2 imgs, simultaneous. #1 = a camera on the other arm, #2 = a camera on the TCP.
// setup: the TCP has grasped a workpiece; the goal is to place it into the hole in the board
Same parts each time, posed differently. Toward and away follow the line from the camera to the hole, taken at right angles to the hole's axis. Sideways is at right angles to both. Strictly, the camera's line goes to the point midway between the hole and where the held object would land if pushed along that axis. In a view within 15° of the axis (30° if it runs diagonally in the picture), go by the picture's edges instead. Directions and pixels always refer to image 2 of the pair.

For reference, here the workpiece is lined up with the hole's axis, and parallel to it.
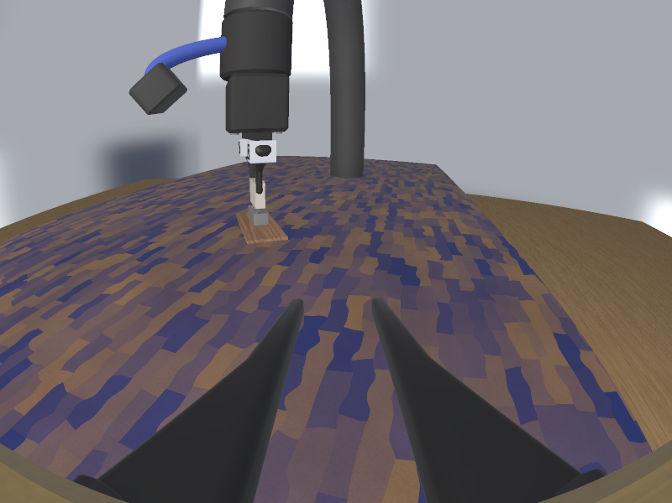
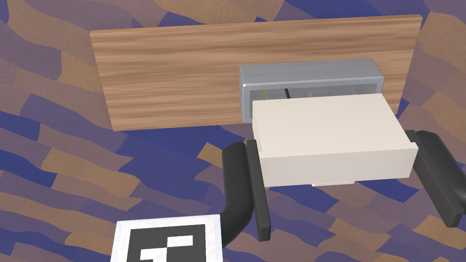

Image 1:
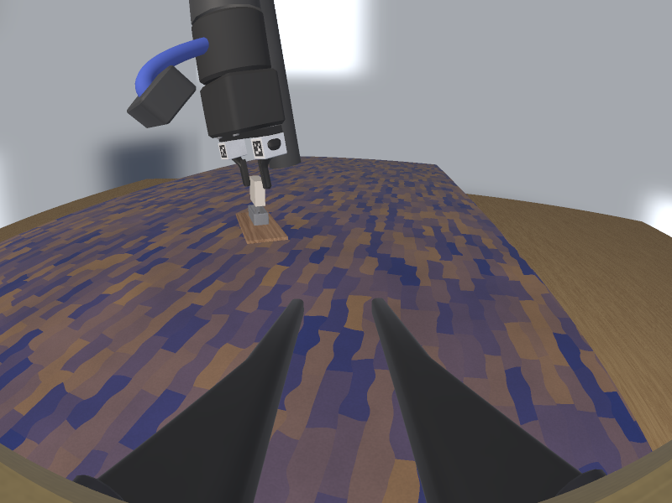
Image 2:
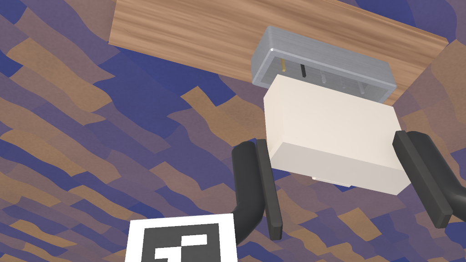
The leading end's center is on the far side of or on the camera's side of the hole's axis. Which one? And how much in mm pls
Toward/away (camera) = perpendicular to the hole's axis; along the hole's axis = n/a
0 mm
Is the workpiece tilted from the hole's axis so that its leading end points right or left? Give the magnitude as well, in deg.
0°
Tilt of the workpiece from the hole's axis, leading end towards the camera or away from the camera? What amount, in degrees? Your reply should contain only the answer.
0°
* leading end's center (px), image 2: [329, 101]

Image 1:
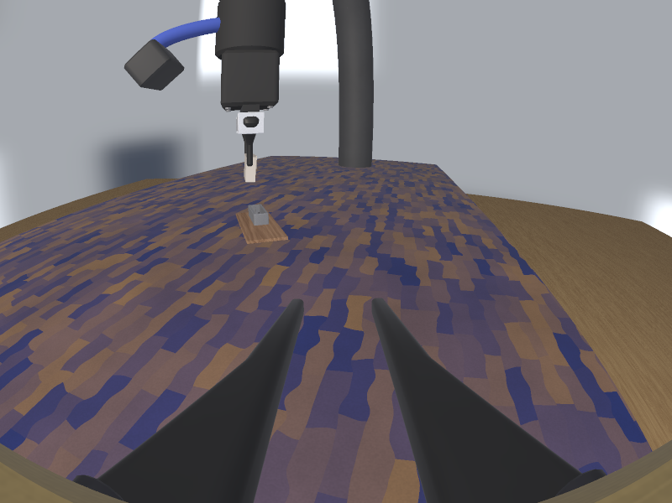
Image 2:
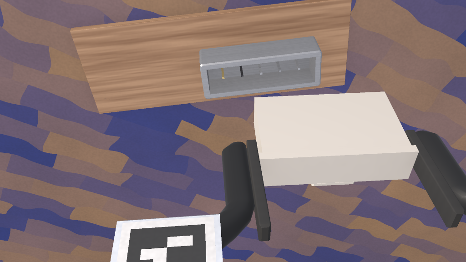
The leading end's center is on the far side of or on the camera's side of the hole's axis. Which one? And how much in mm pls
2 mm to the camera's side
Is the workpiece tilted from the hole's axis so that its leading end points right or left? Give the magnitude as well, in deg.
2° right
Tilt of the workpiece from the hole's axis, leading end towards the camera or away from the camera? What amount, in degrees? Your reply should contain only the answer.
3° towards
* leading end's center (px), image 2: [317, 106]

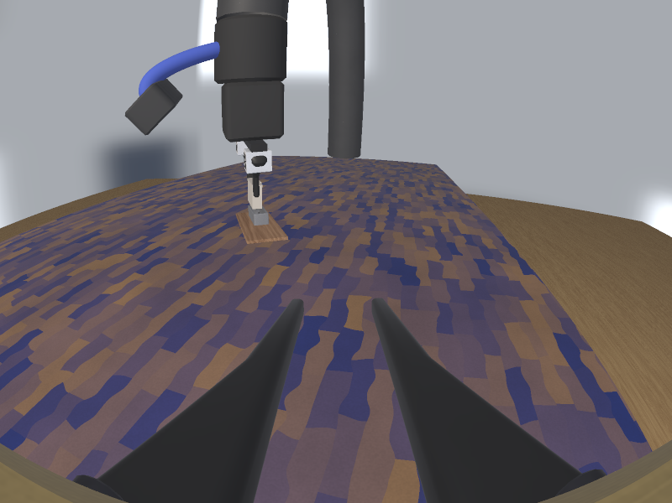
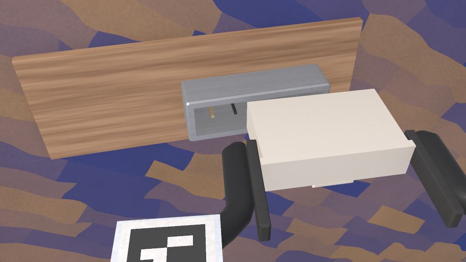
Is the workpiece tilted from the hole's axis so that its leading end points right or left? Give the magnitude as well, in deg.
3° right
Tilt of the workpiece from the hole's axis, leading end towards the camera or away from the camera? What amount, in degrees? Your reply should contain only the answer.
0°
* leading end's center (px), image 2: [309, 107]

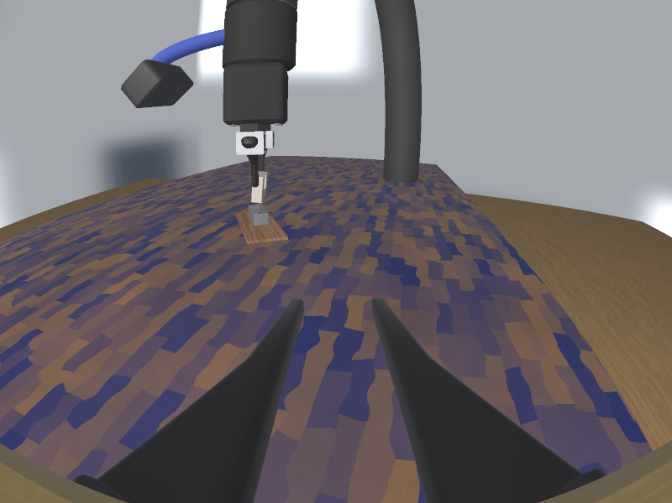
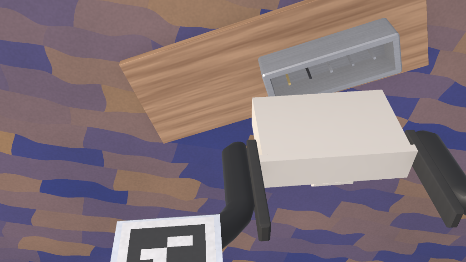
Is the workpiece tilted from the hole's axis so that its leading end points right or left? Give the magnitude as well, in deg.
2° right
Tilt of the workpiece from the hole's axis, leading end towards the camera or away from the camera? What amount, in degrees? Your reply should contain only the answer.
5° towards
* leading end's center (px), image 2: [315, 105]

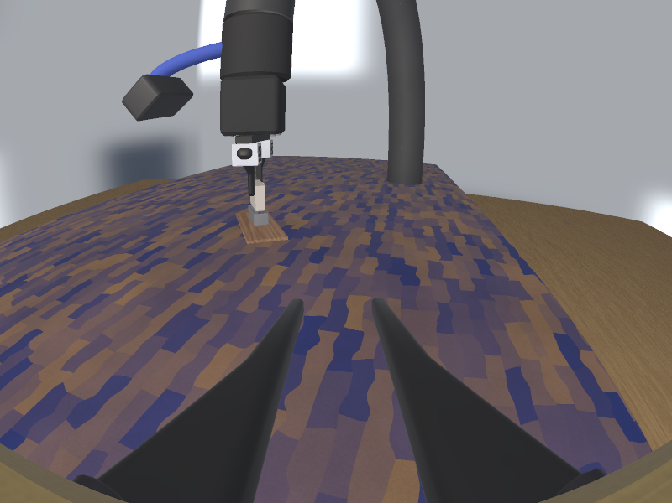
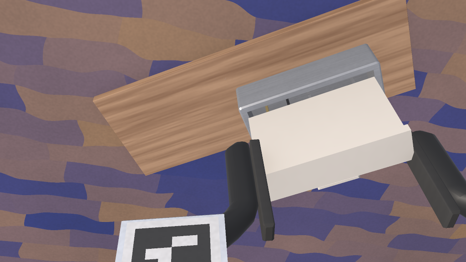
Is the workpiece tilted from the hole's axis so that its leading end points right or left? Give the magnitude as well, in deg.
0°
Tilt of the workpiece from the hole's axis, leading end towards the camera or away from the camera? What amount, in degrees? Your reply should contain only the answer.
0°
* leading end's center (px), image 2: [313, 109]
